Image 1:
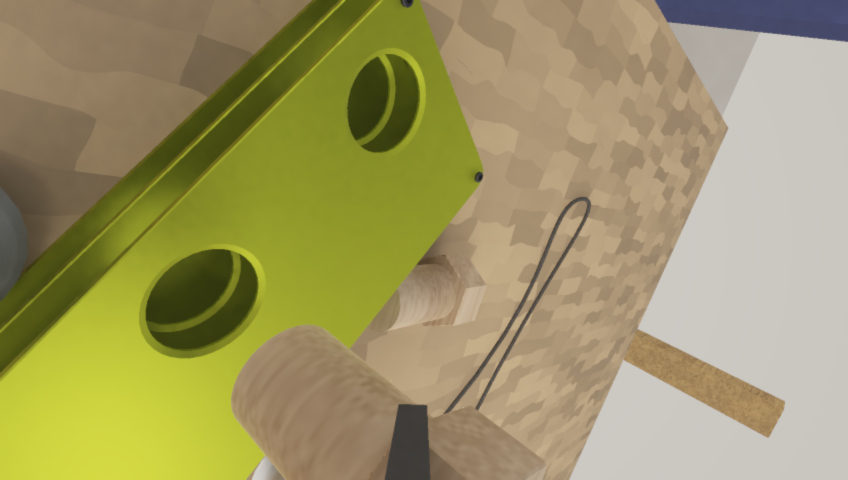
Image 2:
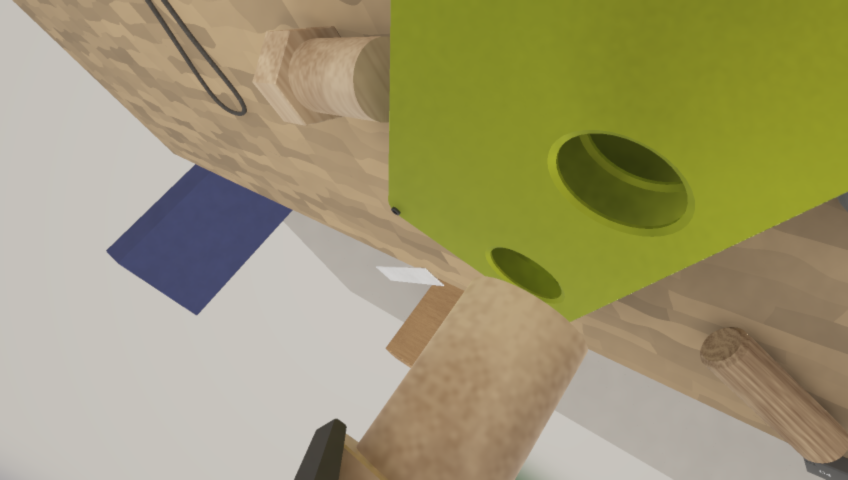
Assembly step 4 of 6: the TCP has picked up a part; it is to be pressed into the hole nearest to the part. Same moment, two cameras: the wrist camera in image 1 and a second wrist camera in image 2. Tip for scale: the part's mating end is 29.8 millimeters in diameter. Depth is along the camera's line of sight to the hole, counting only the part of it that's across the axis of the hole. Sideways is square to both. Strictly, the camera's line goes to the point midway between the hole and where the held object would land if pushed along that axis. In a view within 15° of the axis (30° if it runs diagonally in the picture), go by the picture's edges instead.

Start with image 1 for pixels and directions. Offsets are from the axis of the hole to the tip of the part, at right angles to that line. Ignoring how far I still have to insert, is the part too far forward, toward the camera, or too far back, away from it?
It's too far back.
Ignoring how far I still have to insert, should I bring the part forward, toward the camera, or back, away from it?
I should bring it forward.
